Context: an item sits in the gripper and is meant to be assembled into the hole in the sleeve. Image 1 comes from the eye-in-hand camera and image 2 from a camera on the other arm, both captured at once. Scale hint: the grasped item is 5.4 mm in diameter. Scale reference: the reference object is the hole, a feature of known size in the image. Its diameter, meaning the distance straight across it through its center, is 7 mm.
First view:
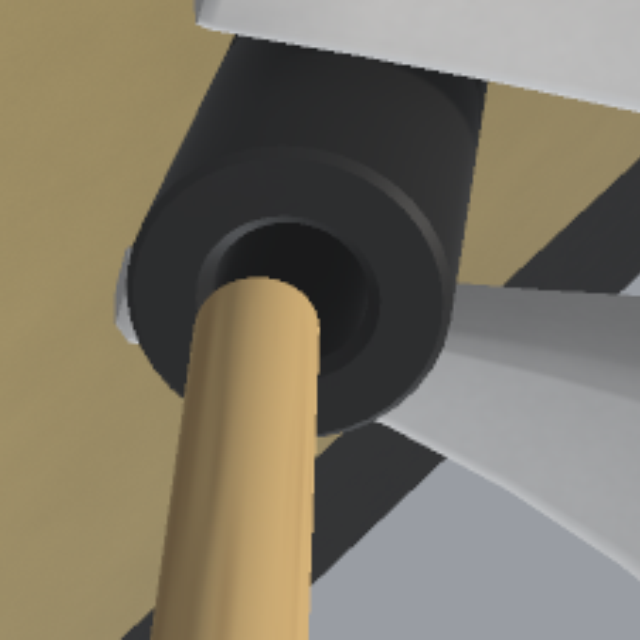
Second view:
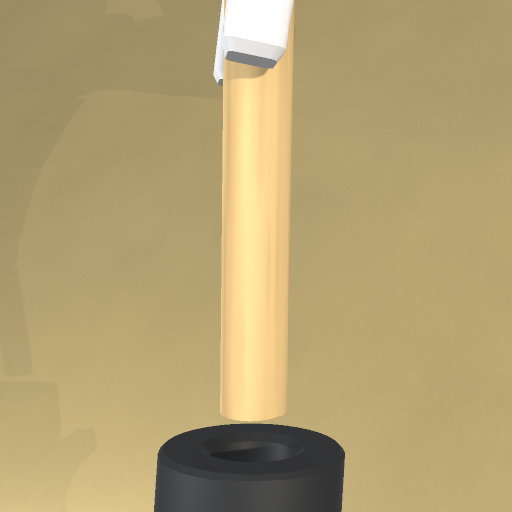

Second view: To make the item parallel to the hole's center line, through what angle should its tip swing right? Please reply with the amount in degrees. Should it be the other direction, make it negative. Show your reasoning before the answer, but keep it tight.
Tip at (253, 409)
20 mm back along its center line: (257, 162)
If it were straight, that would be at (268, 164)
The difference has a component of 11.3 px left
At about 12.68 px/mm, that's 11.3 / 12.68 = 0.9 mm
Its rear end leans asin(0.9 / 20) = 3° that way, so its tip points right
Answer: -3
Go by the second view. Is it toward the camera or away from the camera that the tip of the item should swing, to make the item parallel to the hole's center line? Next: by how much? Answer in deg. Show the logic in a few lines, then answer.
If it were straight, the item would be seen about 77° from end-on
It's seen about 70° from end-on
Its rear end leans 77 - 70 = 7° toward the camera, so its tip points away from the camera
Answer: Toward, 7°
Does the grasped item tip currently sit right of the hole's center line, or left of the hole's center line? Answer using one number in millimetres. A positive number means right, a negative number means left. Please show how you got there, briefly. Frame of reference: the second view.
Tip at (253, 409), hole at (253, 446)
Gap along the axis ≈ 2.7 mm
Pushed straight in, it lands at (251, 442)
Its miss has a component of 2.3 px left
Scale that way ≈ 12.61 px/mm
Offset = 2.3 / 12.61 = 0.2 mm
Answer: -0.2
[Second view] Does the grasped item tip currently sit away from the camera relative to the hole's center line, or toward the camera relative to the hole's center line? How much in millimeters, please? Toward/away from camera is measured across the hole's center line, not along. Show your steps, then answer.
The second view: tip at (253, 409), hole at (253, 446)
The first view: tip at (256, 331), hole at (288, 299)
Let g be the gap along the axis, d the offset away from the second view's camera, and s the offset to the right in the second view
s ≈ -0.2 mm
In the second view it looks 2.9 mm out along the axis: 0.96 g + 0.27 d = 2.9
In the first view it looks -0.9 mm across the axis (right is positive): -0.98 d - 0.19 s = -0.9
Solving: g = 2.8 mm, d = 1.0 mm
Answer: Away, 1.0 mm
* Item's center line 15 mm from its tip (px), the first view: (237, 557)
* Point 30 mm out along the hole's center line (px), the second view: (276, 73)
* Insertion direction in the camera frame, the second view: [-0.06, 1.00, -0.02]
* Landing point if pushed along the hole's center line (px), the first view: (267, 301)
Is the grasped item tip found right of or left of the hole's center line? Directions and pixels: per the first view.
Left
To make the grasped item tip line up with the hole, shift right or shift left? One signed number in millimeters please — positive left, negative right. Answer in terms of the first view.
-0.9
